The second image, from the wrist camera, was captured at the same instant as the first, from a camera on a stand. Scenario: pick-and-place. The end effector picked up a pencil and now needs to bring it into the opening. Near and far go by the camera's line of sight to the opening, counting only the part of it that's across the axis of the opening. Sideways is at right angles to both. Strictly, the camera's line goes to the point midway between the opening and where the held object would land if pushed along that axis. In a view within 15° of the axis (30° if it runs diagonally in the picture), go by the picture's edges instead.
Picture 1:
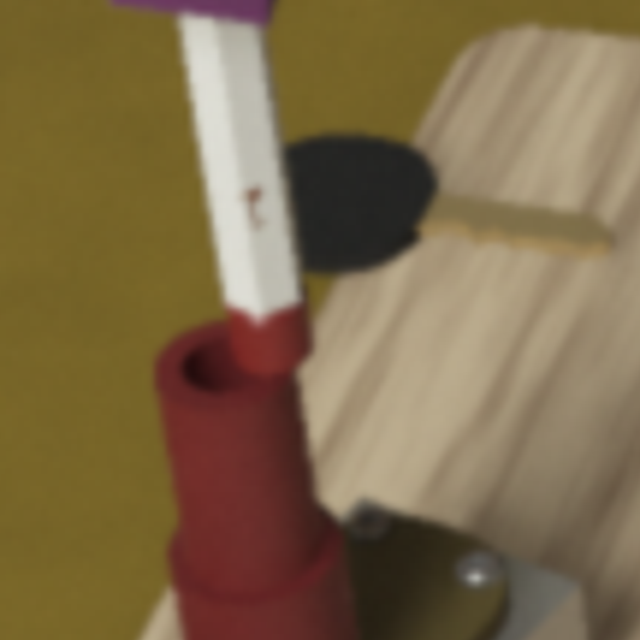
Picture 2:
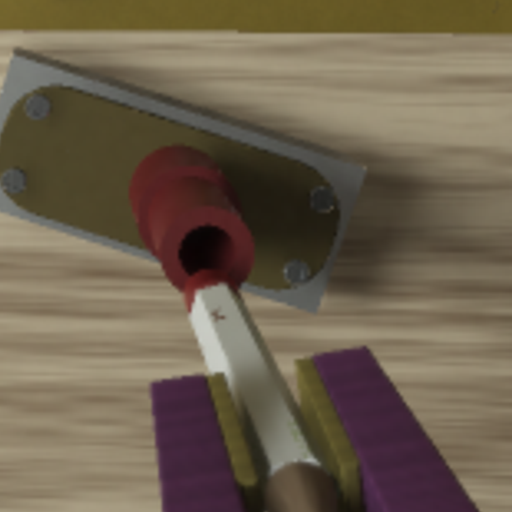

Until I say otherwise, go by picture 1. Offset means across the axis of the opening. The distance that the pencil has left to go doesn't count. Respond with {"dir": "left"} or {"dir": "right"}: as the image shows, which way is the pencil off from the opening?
{"dir": "right"}

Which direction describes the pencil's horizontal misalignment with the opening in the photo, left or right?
Right

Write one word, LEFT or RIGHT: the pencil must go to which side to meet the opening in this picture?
LEFT

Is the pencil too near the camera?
Yes
